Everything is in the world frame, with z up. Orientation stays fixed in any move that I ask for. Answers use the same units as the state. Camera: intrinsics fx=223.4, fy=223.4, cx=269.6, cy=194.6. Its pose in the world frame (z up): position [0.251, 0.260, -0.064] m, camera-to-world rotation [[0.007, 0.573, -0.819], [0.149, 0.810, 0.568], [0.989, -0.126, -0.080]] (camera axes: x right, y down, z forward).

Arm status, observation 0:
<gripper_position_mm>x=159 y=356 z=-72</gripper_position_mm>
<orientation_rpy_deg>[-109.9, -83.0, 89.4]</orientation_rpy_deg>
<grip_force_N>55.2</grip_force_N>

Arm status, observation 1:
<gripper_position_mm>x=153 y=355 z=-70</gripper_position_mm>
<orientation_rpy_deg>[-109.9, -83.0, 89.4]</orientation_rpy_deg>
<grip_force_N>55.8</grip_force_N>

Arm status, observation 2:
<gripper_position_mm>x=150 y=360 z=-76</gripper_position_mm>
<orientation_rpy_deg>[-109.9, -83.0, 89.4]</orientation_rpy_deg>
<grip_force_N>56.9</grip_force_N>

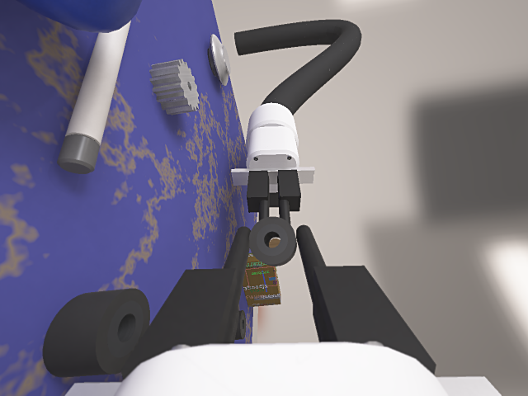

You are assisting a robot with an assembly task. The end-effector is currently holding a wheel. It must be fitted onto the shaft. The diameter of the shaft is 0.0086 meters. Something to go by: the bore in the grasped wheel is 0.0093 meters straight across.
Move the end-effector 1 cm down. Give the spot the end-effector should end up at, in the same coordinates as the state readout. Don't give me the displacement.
x=150 y=360 z=-86

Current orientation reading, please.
[-109.9, -83.0, 89.4]
